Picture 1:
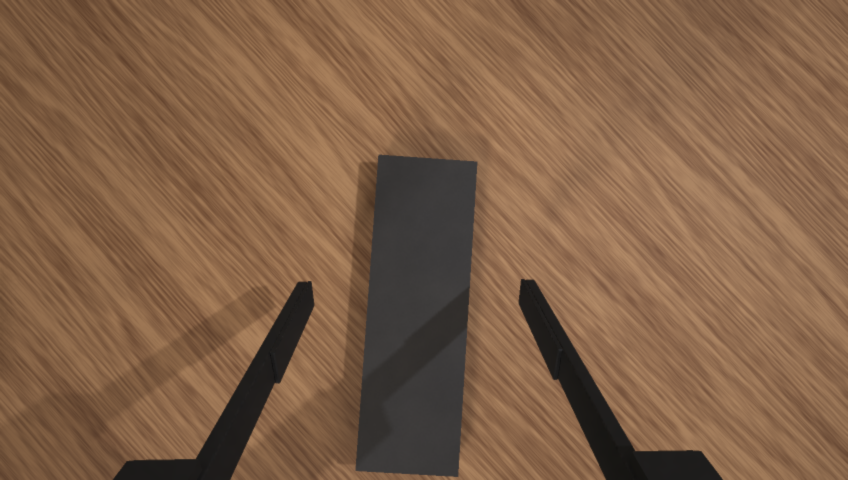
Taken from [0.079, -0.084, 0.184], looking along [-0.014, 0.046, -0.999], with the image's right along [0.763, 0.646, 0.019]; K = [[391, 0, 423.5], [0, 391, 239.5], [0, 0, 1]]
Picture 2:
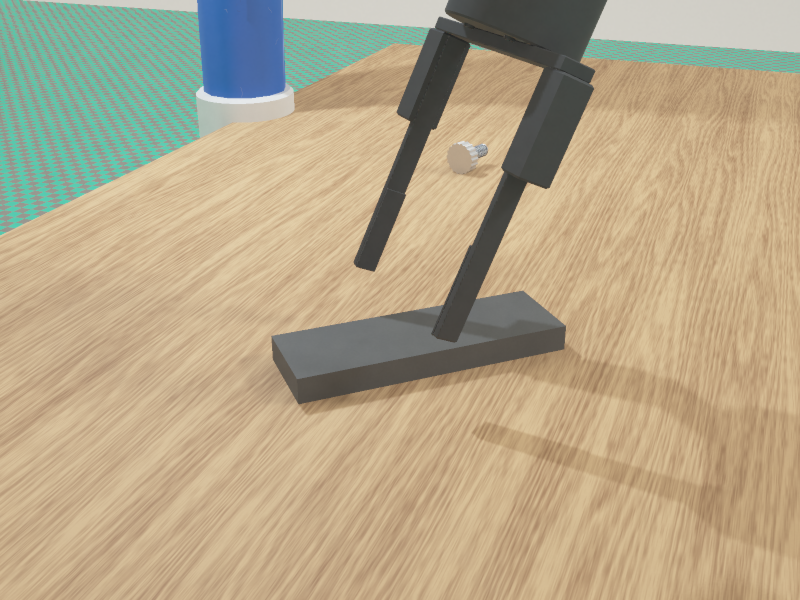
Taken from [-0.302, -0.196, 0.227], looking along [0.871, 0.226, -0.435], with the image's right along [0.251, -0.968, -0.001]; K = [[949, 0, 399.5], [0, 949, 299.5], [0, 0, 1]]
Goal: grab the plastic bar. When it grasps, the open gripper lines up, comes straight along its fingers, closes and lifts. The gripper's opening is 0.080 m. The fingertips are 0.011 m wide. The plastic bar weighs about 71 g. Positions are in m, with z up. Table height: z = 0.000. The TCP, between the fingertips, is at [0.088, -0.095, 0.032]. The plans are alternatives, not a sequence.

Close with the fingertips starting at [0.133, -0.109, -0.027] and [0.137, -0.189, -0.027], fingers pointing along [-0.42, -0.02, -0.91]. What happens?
A finger hits the table on the way in.

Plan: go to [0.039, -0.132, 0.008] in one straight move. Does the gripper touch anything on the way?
Yes.

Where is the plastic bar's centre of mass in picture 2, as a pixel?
[420, 342]

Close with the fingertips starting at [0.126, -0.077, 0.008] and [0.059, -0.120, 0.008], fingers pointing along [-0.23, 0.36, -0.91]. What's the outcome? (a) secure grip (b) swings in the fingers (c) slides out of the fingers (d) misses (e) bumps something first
a

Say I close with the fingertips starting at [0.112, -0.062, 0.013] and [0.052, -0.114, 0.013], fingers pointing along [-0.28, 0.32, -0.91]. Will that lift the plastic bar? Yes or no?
Yes

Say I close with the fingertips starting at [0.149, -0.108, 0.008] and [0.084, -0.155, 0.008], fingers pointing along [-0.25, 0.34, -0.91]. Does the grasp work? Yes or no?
Yes

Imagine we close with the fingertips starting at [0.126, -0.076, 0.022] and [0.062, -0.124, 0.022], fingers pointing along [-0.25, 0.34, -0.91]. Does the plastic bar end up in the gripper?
No

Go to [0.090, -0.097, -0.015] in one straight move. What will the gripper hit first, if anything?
The table

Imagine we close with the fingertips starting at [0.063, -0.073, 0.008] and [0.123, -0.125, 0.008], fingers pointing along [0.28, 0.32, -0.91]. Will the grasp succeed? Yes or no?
No

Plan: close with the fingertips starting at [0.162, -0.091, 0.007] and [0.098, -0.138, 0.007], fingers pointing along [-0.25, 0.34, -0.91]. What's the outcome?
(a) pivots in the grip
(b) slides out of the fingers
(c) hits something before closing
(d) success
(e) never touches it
c
